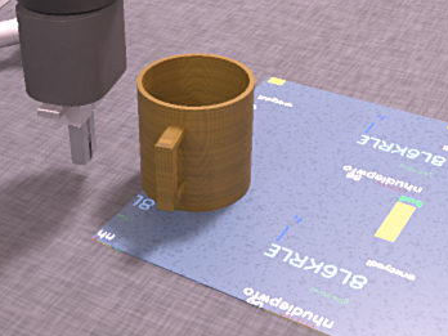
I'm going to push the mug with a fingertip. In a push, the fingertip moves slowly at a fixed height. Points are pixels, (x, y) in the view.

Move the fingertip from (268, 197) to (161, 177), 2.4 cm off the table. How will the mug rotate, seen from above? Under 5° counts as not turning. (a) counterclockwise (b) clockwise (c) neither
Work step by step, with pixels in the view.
In the view, it goes mostly left.
The center of mass is at (193, 143). Projected to the push's height, it's at (193, 156).
The push's line passes below the center of mass.
Pushing left, below the center of mass, turns it clockwise.
Answer: b
